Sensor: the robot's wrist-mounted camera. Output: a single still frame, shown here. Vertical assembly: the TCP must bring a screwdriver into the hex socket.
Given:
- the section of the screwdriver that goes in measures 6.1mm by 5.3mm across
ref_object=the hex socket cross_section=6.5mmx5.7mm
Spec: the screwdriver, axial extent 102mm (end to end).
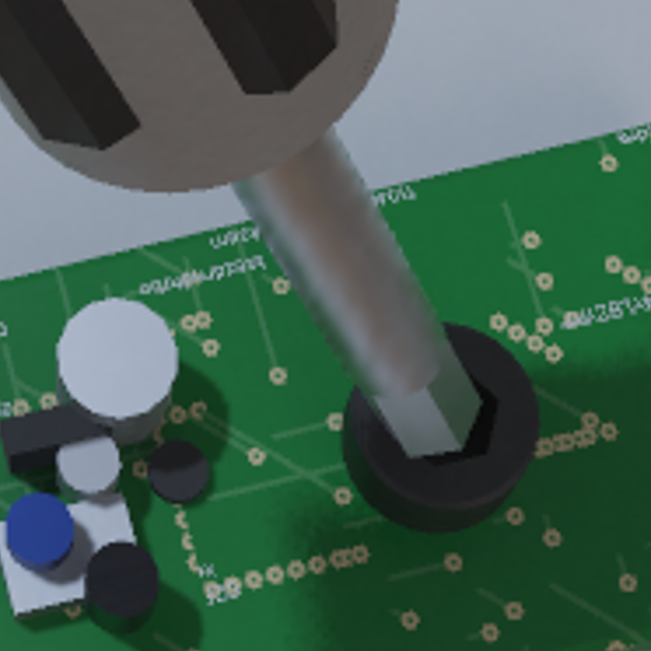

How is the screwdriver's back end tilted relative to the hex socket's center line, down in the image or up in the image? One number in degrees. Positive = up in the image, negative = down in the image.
11
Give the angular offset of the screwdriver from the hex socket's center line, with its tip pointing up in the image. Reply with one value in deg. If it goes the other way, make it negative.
-11
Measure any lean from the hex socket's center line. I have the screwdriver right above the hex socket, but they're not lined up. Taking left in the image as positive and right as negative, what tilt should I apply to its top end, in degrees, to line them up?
-17°
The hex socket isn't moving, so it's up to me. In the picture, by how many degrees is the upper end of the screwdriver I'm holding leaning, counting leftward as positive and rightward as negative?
17°
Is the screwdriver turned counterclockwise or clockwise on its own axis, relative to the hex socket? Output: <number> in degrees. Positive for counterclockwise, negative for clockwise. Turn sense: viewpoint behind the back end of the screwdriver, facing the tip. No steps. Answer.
-9
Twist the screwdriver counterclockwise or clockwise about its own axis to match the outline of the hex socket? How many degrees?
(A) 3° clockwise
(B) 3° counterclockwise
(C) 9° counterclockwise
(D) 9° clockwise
C
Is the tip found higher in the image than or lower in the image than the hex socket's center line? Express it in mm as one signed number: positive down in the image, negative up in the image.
0.9
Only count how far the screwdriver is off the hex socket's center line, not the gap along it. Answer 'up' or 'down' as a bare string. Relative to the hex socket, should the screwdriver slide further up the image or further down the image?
up
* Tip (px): [431, 412]
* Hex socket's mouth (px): [446, 413]
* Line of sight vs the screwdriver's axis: 24°
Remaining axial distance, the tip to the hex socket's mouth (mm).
Can't tell exactly when looking along the axis: probably 0 to 11 mm. A look from the side would help.
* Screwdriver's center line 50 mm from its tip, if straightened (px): [546, 190]
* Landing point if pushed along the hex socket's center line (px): [422, 429]
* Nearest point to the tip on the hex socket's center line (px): [455, 396]
